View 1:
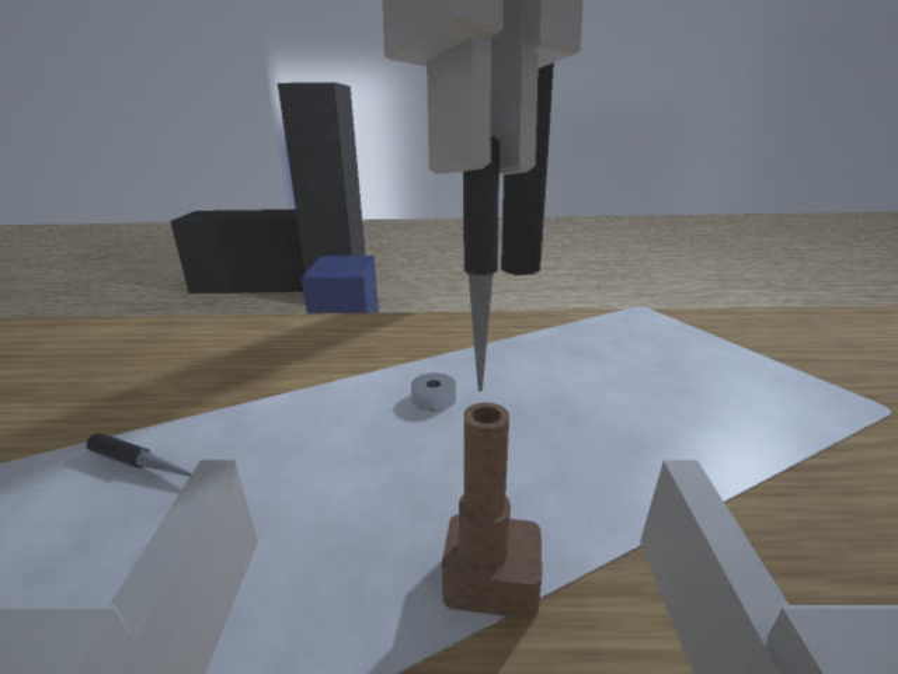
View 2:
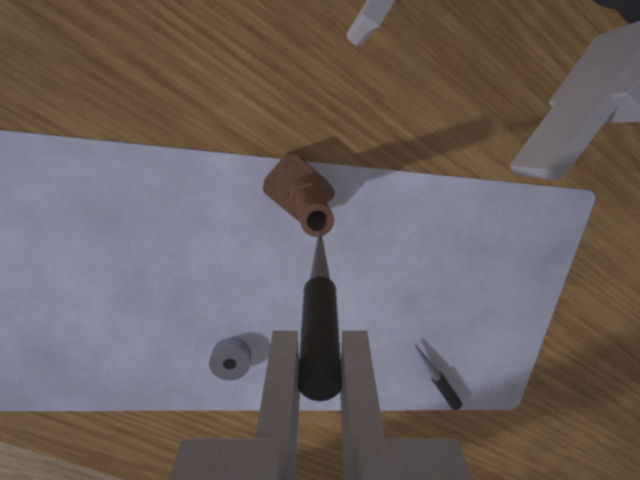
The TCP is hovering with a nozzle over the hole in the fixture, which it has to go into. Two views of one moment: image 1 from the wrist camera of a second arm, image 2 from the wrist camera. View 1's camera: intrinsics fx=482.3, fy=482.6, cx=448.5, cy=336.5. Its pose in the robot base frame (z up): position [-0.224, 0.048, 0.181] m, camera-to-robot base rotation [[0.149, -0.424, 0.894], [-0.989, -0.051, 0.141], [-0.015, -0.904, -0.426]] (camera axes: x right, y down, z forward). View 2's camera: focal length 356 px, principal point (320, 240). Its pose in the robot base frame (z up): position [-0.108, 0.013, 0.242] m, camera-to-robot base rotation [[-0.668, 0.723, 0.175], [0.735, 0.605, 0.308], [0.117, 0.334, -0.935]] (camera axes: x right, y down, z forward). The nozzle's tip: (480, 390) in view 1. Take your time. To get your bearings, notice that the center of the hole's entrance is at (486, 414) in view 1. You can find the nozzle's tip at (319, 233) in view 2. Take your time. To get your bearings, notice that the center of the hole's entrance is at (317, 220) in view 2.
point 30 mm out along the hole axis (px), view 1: (488, 336)
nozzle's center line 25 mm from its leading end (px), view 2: (319, 264)
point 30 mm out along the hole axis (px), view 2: (325, 243)
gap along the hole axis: 8.1 mm
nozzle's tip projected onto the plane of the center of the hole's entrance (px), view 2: (317, 227)
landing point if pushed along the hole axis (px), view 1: (479, 410)
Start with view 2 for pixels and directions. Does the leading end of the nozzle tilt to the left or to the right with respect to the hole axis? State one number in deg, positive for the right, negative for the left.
9
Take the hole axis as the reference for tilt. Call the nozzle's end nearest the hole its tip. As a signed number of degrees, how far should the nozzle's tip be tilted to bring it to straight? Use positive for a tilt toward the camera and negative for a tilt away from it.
-7°
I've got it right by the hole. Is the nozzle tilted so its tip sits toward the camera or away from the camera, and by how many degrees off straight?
Tip toward the camera, 7°
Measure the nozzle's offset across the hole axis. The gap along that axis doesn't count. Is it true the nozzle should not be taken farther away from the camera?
Yes
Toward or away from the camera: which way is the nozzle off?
Away from the camera
